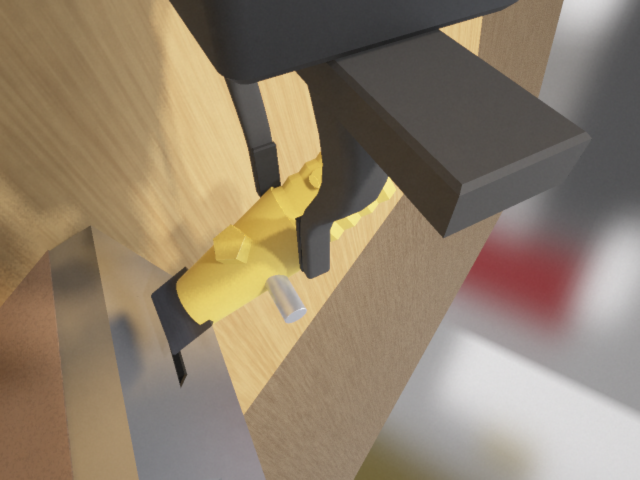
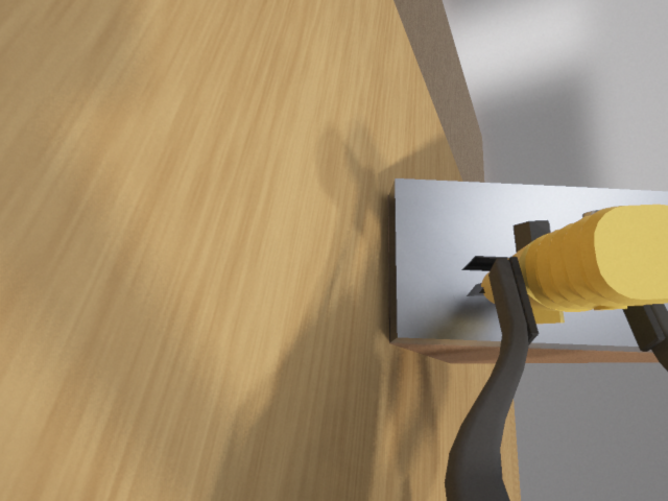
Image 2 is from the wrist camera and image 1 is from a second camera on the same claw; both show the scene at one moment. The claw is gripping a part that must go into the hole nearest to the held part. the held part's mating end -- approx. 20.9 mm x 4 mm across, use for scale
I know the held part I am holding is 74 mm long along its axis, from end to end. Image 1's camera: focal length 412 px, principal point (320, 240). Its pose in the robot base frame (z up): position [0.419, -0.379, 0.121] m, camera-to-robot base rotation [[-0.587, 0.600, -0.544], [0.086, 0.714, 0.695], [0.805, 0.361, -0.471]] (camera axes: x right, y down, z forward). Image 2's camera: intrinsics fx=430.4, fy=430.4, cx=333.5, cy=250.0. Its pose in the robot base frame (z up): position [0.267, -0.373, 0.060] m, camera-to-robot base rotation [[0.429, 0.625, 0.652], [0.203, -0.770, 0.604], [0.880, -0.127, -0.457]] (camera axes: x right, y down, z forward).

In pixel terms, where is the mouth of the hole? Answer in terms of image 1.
(175, 352)

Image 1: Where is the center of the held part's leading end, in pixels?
(165, 325)

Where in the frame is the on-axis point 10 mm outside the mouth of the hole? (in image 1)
(203, 335)

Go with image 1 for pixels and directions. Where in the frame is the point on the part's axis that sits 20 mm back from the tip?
(218, 283)

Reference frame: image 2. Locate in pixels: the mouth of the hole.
(495, 264)

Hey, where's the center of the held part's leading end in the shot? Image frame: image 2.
(494, 289)

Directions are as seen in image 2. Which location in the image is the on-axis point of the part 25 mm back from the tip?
(526, 281)

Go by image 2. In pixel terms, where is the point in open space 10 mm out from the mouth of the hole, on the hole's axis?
(506, 255)

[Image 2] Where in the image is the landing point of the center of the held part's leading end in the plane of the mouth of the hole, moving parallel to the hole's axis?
(489, 293)

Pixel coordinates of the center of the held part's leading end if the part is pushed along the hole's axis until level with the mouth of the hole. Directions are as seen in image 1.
(150, 334)

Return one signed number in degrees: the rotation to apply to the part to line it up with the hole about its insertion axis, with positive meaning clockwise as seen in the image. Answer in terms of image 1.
4.5

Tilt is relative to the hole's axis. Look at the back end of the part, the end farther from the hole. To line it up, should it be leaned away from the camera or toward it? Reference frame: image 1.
Away

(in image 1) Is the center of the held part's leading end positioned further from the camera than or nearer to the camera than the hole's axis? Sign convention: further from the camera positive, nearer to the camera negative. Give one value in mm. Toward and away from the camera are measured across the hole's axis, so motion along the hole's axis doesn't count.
-7.7

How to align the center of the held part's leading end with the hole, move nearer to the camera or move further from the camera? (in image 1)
Further

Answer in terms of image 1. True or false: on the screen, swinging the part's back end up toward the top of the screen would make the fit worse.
True

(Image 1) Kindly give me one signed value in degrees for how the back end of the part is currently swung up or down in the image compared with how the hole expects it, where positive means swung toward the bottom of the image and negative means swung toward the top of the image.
-6.4°

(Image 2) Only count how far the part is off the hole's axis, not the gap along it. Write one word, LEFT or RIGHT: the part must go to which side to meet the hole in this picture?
RIGHT

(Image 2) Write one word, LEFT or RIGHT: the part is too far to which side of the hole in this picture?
LEFT
